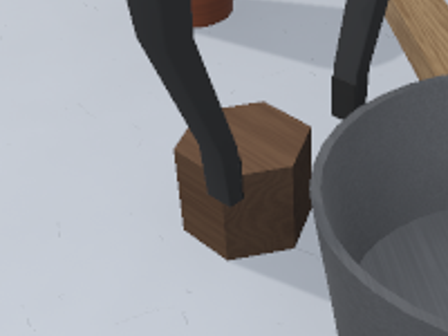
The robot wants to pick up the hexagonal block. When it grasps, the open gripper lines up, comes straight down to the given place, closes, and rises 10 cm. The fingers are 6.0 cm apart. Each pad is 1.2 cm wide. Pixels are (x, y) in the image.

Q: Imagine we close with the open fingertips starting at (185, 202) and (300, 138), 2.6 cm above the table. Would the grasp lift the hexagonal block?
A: Yes.
